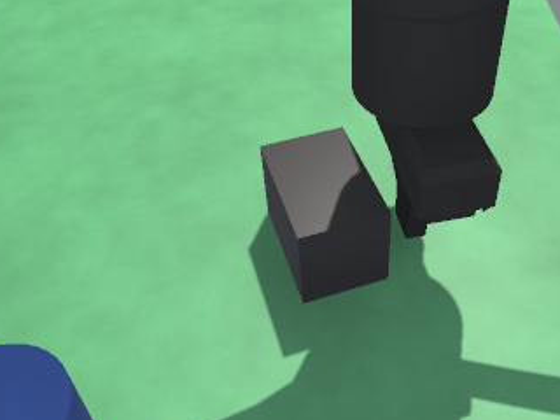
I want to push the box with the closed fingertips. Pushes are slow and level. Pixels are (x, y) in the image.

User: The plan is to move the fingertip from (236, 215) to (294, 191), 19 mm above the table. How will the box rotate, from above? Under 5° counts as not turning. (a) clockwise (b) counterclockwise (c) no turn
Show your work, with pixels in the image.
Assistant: In the image, it goes mostly right.
The center of mass is at (323, 212). Projected to the push's height, it's at (323, 218).
The push's line passes above the center of mass.
Pushing right, above the center of mass, turns it clockwise.
Answer: a
